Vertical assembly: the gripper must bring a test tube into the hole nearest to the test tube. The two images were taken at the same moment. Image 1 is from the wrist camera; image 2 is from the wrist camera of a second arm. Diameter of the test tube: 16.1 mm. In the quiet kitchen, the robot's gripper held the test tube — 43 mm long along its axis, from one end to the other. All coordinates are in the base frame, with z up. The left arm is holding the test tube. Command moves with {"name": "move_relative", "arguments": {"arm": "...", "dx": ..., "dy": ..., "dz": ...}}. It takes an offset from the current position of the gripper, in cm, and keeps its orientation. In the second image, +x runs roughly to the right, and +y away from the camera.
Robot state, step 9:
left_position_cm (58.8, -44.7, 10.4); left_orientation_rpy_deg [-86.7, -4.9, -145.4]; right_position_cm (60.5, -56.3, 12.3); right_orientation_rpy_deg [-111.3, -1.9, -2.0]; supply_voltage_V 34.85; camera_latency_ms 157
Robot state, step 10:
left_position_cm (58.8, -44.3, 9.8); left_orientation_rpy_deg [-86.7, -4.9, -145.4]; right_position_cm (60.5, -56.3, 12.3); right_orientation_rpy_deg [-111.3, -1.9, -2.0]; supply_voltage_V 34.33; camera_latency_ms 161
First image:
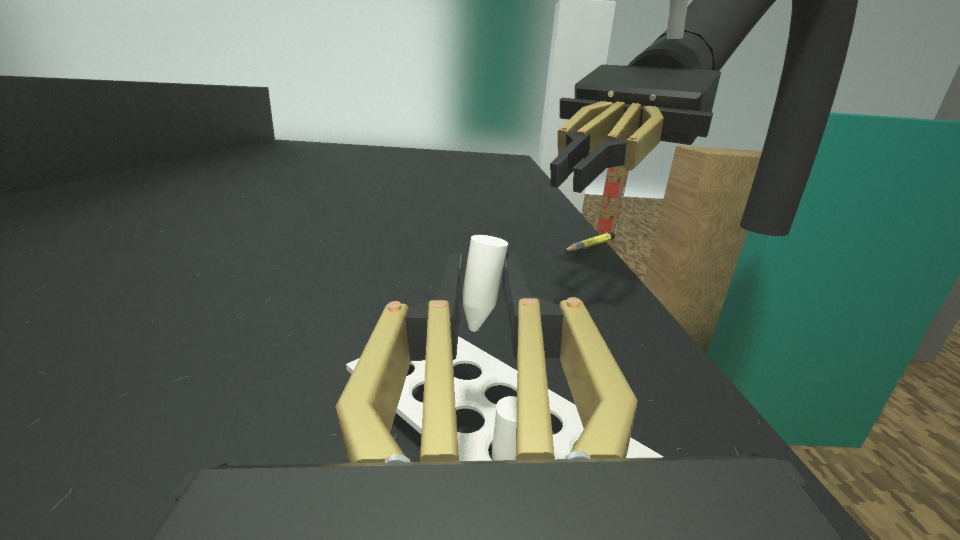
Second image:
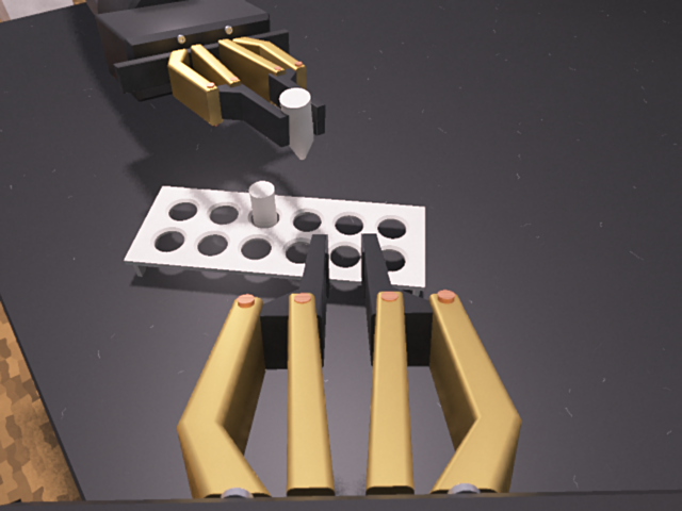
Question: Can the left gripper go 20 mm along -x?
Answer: {"name": "move_relative", "arguments": {"arm": "left", "dx": -2.0, "dy": 0.0, "dz": 0.0}}
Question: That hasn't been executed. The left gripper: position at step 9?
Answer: (58.8, -44.7, 10.4)
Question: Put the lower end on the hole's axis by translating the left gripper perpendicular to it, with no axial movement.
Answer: {"name": "move_relative", "arguments": {"arm": "left", "dx": 0.1, "dy": 0.0, "dz": 0.0}}
